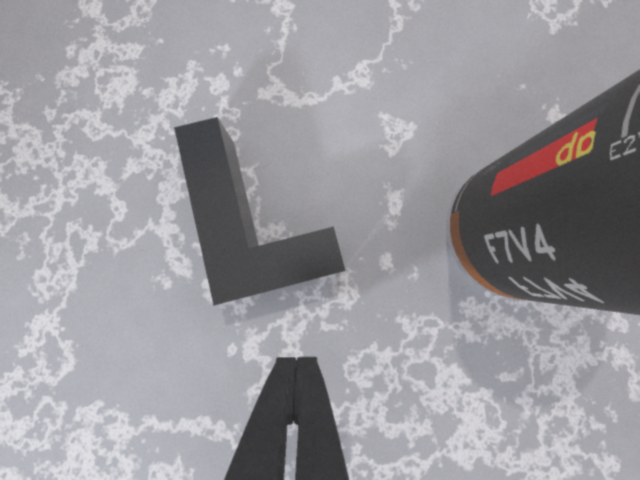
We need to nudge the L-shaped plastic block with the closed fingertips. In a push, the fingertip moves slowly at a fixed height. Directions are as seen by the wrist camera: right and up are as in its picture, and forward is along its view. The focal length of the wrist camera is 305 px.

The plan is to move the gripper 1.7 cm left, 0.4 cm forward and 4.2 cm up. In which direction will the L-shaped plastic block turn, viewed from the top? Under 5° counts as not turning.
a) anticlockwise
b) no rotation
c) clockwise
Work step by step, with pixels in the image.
The push goes from [296, 361] to [262, 268].
In the image, it goes mostly up.
The center of mass is at [248, 228]. Projected to the push's height, it's at [244, 226].
The push's line passes through the center of mass.
Pushing up, through the center of mass, slides it with almost no turn.
Answer: b

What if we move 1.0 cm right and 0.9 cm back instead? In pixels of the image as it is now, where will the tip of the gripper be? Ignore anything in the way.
[318, 370]

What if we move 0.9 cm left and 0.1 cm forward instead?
[277, 361]

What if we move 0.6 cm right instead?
[309, 361]

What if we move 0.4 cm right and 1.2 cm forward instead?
[306, 351]

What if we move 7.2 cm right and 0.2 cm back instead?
[457, 363]
